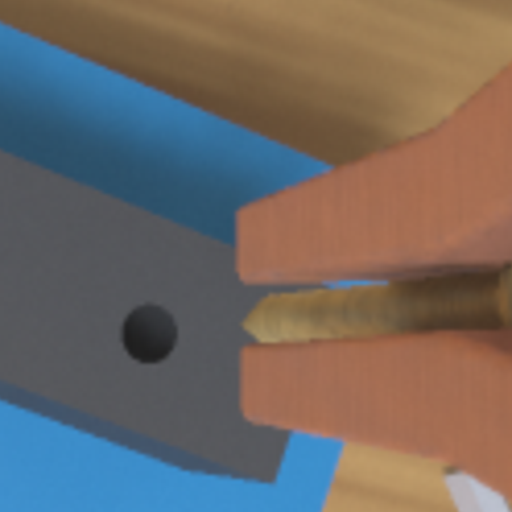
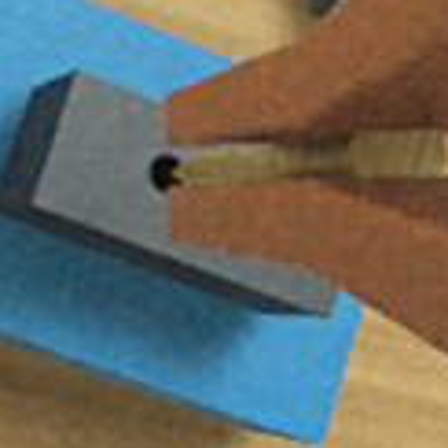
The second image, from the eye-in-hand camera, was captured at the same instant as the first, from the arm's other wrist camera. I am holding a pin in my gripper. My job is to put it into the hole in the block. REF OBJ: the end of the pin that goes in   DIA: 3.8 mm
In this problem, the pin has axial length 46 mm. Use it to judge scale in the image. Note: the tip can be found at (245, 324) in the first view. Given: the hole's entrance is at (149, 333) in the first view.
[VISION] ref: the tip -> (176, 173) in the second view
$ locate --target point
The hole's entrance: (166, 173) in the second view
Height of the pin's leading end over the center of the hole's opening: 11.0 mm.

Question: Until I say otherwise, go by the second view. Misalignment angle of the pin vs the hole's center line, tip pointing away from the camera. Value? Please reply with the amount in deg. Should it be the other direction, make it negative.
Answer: -1
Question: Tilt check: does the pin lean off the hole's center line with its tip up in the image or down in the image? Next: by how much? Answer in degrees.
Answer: up, 2°
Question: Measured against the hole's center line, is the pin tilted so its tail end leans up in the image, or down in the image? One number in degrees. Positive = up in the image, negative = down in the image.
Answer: -2
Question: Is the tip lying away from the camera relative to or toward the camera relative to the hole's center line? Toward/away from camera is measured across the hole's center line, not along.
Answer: toward
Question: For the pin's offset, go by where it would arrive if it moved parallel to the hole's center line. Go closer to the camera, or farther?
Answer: Farther.
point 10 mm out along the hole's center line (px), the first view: (199, 334)
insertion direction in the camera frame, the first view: [-0.31, -0.02, 0.95]
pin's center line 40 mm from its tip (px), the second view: (363, 157)
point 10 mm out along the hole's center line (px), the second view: (200, 167)
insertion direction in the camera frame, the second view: [-0.28, 0.05, 0.96]
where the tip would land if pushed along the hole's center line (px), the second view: (140, 180)
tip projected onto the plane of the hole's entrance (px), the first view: (188, 324)
